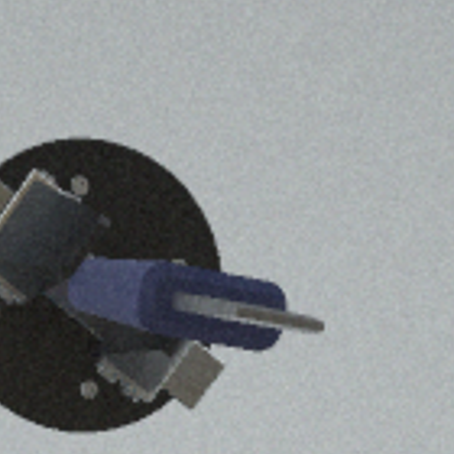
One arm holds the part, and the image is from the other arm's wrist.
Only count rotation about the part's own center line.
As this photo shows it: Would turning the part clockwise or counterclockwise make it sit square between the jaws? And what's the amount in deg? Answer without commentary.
28° clockwise
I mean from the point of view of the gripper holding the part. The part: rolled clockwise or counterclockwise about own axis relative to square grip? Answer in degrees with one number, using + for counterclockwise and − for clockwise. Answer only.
-28
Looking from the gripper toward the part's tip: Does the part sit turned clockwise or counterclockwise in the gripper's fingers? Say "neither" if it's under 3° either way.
clockwise
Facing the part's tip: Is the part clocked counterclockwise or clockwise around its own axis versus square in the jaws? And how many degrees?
28° counterclockwise
